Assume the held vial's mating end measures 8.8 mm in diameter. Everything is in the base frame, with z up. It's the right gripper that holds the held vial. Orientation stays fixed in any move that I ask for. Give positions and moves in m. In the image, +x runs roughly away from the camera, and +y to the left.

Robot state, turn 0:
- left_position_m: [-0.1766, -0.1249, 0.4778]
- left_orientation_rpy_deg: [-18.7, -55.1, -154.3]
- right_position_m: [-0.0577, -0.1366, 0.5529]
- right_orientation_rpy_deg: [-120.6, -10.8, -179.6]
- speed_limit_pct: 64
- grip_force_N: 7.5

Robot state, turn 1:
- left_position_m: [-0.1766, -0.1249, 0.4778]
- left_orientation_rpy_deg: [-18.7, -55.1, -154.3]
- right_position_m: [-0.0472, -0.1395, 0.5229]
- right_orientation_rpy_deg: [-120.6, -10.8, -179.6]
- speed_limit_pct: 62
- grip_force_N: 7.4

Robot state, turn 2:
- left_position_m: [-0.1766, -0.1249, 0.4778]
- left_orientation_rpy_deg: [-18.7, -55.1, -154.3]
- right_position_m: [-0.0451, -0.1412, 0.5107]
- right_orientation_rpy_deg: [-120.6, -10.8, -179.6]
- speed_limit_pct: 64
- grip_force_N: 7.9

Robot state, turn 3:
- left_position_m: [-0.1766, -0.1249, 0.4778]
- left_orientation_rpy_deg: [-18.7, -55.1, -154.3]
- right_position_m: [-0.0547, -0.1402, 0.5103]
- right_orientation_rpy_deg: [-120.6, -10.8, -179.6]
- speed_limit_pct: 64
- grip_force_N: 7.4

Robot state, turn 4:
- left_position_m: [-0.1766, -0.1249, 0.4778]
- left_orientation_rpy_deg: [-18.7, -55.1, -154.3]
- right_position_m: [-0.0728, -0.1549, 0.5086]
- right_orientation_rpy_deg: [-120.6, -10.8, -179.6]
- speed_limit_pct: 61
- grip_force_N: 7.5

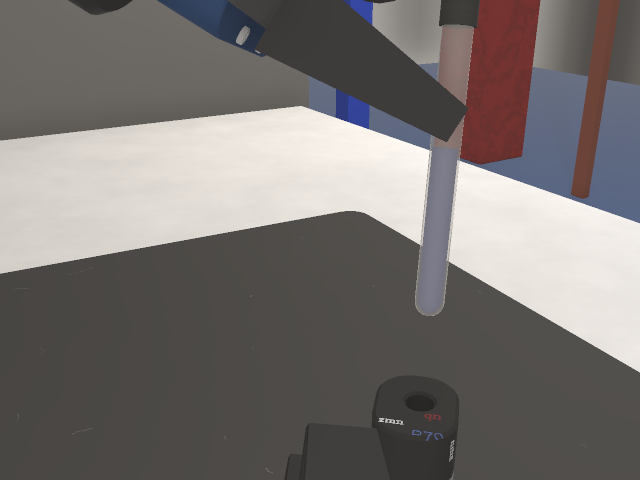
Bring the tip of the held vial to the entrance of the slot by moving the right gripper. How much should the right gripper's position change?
[0.0023, 0.0004, -0.0327]
